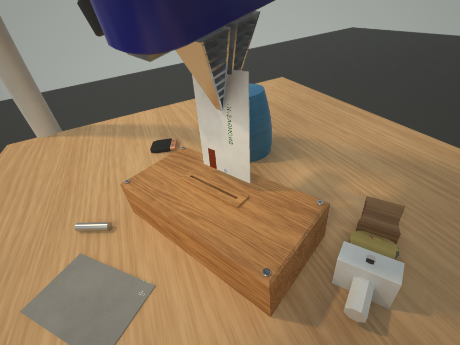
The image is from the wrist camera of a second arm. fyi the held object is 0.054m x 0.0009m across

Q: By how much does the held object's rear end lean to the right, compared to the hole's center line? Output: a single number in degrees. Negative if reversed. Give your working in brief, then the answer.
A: Tip at [225, 172]
50 mm back along its center line: [221, 118]
If it were straight, that would be at [217, 120]
The difference has a component of 4.5 px to the right
At about 1.31 px/mm, that's 4.5 / 1.31 = 3.4 mm
Its rear end leans asin(3.4 / 50) = 4° that way, so its tip points to the left
Answer: 4

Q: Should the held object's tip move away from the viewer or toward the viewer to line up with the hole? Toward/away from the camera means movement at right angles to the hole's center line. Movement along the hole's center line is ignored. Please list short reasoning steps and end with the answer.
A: Tip at [225, 172], hole at [212, 185]
Gap along the axis ≈ 5.9 mm
Pushed straight in, it lands at [226, 178]
Its miss has a component of 5.1 px away from the viewer
Scale that way ≈ 0.7 px/mm
Offset = 5.1 / 0.7 = 7.3 mm
Answer: toward

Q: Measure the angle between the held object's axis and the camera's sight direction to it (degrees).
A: 57

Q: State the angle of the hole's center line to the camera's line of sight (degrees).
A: 52

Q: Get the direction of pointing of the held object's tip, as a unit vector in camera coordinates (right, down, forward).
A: [0.06, 0.84, 0.54]
